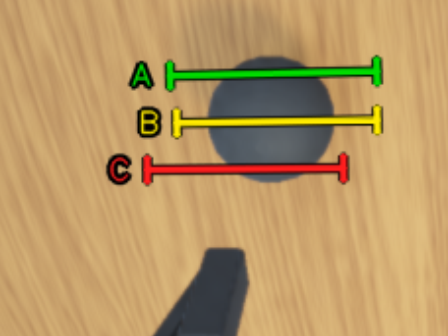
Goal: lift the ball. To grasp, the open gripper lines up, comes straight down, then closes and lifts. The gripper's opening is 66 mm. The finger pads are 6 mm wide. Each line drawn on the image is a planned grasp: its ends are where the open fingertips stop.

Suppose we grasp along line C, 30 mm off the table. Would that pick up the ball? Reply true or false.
false
